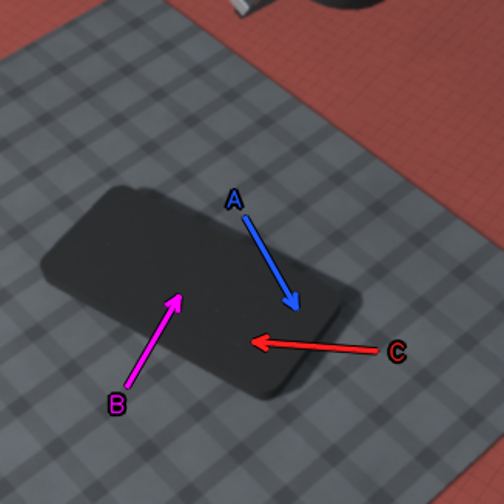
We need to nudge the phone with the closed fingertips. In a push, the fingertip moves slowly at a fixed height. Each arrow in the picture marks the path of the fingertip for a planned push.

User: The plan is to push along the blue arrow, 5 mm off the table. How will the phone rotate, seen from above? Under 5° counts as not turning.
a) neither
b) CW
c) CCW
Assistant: b
